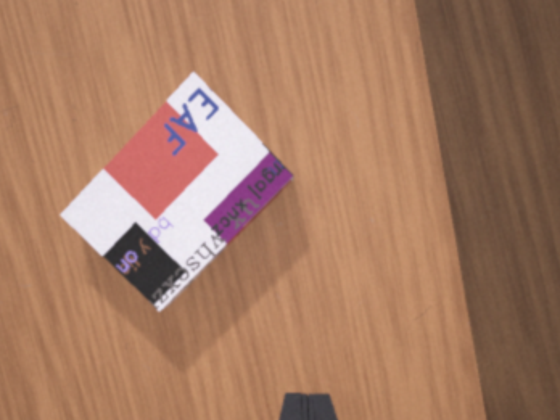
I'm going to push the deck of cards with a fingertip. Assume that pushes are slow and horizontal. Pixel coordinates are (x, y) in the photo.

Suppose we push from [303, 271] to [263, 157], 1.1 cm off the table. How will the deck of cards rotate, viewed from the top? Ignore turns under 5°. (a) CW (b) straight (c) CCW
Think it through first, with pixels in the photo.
In the photo, it goes mostly up.
The center of mass is at [180, 196].
The push's line passes right of the center of mass.
Pushing up, right of the center of mass, turns it counterclockwise.
Answer: c
